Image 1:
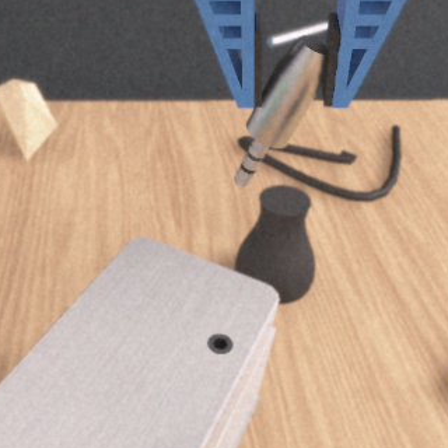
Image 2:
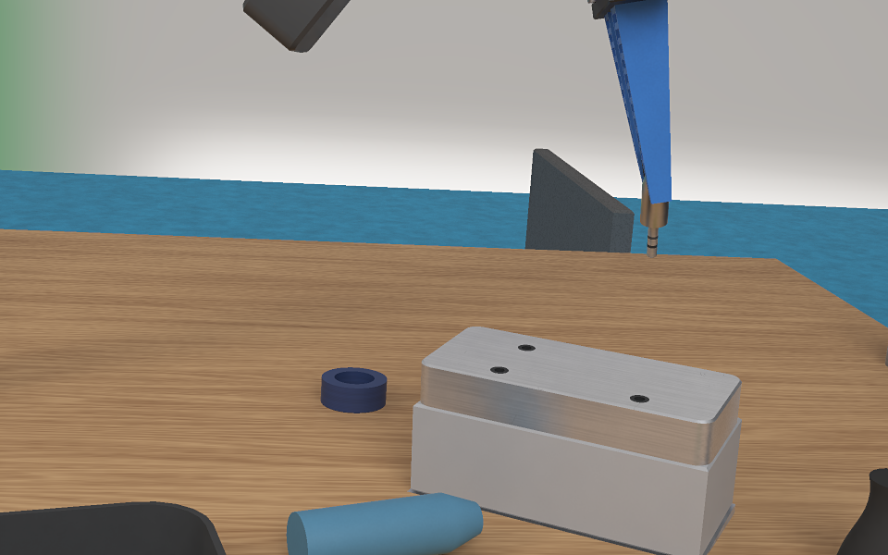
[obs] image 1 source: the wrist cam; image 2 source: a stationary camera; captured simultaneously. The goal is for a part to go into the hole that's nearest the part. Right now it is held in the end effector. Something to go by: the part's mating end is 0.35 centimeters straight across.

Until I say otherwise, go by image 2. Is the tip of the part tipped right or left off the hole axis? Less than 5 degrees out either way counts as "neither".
neither
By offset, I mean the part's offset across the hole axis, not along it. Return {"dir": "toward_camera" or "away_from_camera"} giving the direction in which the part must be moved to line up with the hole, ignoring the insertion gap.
{"dir": "toward_camera"}
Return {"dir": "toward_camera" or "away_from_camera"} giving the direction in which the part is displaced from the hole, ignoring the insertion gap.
{"dir": "away_from_camera"}
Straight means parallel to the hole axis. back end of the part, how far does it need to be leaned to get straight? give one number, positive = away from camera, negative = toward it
+15°
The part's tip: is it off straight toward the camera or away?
Away, by 15°.
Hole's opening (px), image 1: (220, 343)
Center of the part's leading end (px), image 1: (240, 182)
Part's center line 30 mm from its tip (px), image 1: (302, 67)
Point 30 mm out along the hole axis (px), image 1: (236, 261)
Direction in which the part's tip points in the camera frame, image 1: [-0.40, 0.69, 0.60]
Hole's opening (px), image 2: (639, 398)
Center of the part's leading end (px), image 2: (651, 256)
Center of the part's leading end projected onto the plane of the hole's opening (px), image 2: (639, 396)
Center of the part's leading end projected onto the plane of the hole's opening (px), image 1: (210, 342)
